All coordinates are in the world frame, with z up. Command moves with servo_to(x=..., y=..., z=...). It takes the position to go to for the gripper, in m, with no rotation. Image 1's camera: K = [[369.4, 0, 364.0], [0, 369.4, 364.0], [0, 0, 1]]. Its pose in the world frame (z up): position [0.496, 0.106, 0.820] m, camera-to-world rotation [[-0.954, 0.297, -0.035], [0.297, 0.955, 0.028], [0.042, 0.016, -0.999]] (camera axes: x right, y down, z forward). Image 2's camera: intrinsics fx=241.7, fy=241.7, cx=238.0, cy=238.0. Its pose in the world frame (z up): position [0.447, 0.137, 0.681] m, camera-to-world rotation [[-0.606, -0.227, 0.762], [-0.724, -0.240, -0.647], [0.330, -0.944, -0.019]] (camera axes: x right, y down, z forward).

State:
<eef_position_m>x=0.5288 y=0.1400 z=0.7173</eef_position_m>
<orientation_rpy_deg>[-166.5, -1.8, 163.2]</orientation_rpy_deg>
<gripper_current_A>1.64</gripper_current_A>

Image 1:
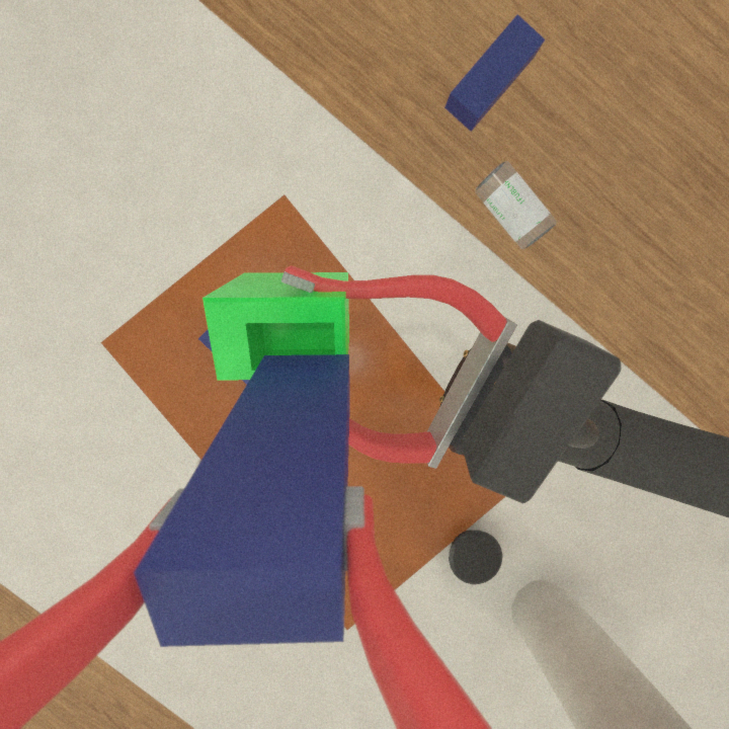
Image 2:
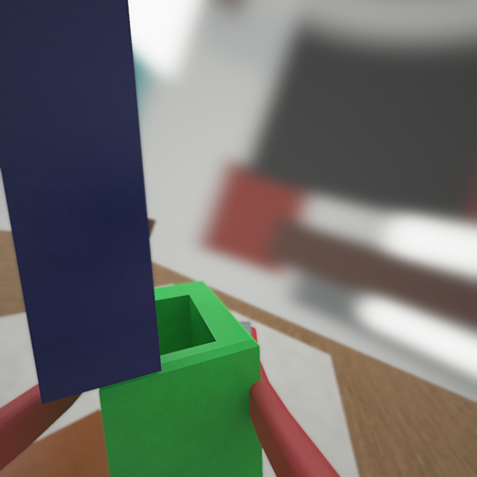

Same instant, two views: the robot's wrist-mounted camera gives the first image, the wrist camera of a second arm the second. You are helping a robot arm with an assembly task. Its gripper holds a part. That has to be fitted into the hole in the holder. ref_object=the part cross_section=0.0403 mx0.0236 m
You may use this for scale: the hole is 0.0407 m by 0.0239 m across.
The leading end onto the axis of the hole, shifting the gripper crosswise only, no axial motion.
servo_to(x=0.5313, y=0.1241, z=0.7231)

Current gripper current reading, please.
1.64 A
